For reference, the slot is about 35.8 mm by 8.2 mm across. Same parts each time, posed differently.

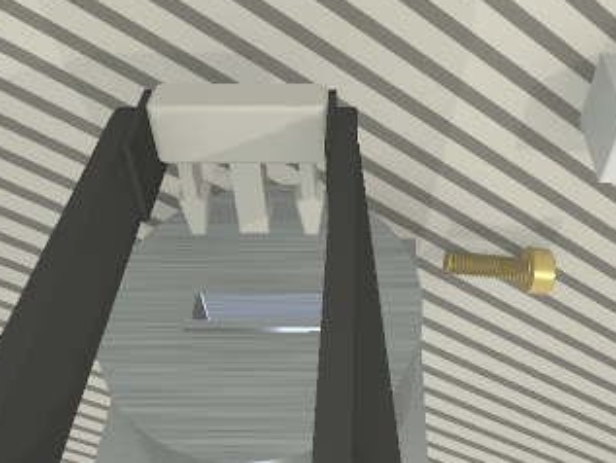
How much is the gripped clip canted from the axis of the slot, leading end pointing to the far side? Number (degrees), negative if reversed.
-4
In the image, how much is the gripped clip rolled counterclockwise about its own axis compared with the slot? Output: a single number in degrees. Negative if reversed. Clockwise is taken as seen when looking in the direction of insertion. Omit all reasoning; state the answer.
0
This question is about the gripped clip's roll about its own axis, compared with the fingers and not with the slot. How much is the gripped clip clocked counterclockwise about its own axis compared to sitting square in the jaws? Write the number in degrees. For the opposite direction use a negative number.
0
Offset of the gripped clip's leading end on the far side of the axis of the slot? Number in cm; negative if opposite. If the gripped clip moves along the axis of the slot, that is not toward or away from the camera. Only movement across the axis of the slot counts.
1.1
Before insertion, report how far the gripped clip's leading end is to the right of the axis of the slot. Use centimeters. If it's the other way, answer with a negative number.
0.2
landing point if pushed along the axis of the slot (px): [265, 272]
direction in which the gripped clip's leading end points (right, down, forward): [0.00, 0.78, 0.63]

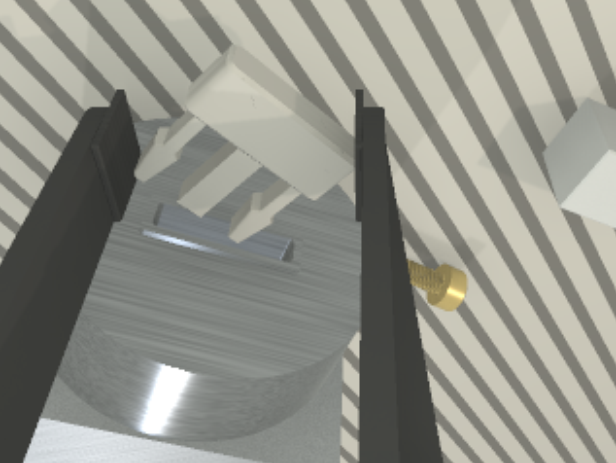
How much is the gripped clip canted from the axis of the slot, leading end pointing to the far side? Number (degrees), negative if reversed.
-3
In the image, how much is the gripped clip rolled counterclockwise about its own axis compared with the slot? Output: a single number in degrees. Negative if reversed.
0
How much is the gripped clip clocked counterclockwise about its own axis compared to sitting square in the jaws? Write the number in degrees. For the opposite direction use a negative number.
1
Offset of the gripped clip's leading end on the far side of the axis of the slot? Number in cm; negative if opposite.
0.0
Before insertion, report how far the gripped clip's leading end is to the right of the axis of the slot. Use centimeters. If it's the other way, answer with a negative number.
-1.1
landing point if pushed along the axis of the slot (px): [184, 218]
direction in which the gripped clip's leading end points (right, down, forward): [-0.72, 0.56, 0.42]

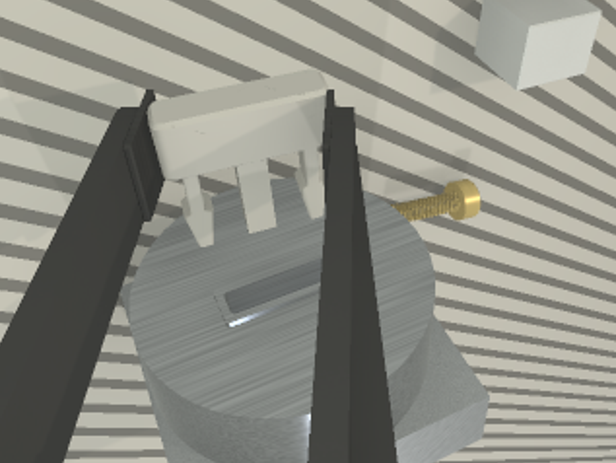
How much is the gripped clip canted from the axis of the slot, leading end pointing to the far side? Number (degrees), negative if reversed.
1
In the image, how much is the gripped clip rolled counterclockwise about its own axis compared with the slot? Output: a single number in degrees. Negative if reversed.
-7
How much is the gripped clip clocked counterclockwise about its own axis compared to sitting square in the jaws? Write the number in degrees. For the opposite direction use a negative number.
19
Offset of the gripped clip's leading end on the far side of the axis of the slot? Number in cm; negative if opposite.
-0.1
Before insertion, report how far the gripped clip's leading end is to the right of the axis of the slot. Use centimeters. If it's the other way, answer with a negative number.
-0.6
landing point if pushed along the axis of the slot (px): [269, 287]
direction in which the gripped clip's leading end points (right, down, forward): [0.02, 0.76, 0.65]

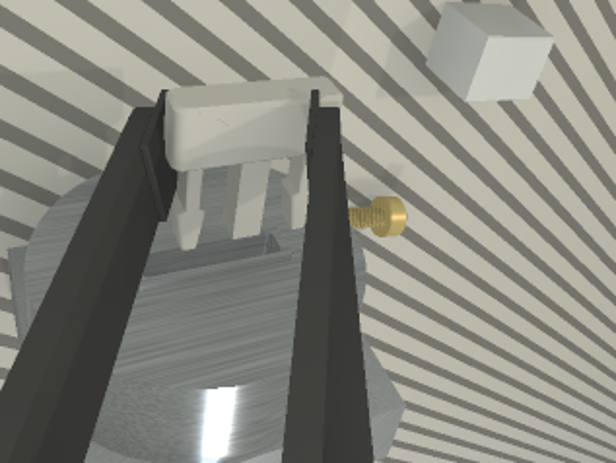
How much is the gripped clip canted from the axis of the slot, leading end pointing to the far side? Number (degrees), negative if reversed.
0
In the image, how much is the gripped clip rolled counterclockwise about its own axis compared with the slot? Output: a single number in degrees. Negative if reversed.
1
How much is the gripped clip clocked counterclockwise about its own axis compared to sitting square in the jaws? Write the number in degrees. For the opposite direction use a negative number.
29
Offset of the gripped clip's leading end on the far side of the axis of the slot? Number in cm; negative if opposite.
-0.1
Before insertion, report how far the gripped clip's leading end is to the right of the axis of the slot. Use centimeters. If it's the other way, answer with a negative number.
0.6
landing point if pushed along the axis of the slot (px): [236, 258]
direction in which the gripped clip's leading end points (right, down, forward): [-0.20, 0.82, 0.54]

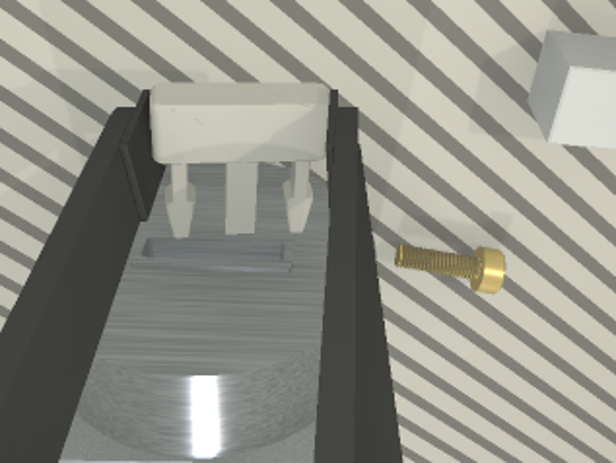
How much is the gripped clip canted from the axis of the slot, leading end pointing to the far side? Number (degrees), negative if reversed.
7
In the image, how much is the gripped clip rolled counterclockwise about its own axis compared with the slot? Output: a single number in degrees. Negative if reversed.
10
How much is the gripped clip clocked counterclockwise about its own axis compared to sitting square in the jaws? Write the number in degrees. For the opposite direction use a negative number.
11
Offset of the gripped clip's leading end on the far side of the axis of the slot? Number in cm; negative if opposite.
-0.1
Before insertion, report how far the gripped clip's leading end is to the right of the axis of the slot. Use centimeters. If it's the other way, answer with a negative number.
0.6
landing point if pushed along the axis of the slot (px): [239, 251]
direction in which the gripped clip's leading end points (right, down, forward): [-0.13, 0.79, 0.60]
